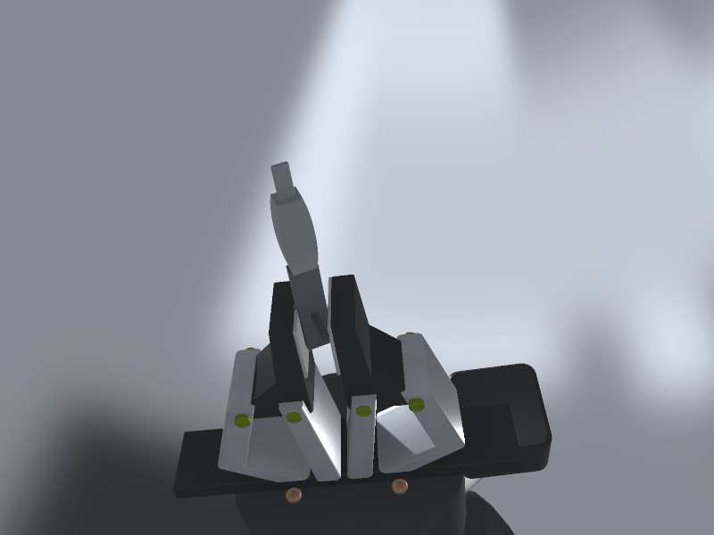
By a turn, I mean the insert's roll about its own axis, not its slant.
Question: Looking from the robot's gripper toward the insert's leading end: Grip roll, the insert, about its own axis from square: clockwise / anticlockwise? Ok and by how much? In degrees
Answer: Clockwise, 20°

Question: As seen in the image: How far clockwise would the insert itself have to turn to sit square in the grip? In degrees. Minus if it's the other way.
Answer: 20
